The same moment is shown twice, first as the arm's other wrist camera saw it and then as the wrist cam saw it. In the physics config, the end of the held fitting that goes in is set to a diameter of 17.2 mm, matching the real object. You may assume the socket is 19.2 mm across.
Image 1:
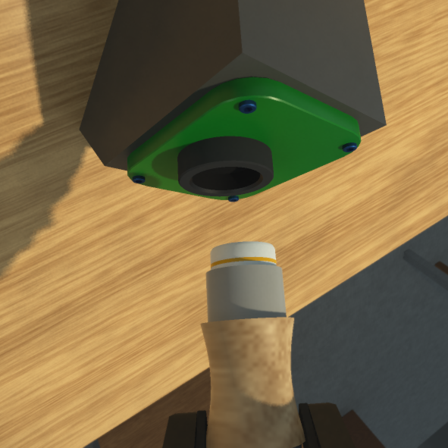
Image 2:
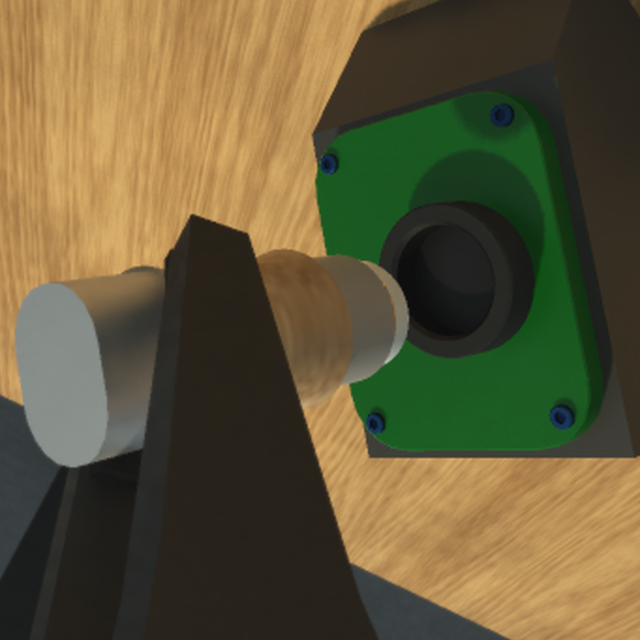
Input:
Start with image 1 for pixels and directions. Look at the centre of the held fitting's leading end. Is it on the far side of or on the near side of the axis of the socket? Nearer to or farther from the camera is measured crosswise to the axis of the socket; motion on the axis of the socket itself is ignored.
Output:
Near side

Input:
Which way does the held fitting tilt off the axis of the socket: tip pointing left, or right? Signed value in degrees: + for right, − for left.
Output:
0

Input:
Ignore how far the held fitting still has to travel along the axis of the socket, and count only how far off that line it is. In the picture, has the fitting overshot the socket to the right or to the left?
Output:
It has overshot to the right.

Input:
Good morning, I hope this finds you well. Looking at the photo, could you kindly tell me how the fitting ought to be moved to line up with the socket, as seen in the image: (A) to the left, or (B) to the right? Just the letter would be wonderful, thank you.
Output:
A

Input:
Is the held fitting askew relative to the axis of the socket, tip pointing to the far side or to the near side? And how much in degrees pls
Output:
Far side, 1°

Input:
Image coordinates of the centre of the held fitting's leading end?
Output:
(242, 248)

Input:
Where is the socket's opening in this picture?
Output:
(226, 181)

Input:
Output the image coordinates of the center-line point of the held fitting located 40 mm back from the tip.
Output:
(253, 412)

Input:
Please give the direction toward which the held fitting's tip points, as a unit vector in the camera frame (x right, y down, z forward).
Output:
[-0.06, -0.96, 0.28]

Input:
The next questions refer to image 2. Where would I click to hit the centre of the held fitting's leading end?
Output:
(365, 313)

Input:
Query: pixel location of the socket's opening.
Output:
(440, 280)

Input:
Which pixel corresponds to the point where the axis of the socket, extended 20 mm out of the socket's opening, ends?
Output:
(368, 292)

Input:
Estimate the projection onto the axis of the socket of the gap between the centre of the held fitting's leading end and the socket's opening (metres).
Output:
0.0200 m

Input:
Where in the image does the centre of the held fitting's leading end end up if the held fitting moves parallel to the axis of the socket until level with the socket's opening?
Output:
(437, 300)

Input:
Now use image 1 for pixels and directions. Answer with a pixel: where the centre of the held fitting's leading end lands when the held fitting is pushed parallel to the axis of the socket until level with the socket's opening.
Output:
(237, 178)

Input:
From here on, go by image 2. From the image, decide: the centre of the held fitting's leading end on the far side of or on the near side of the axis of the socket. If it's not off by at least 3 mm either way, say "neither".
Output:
neither

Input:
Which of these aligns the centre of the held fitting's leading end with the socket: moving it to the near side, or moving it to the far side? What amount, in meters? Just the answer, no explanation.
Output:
Near side, 0.0014 m
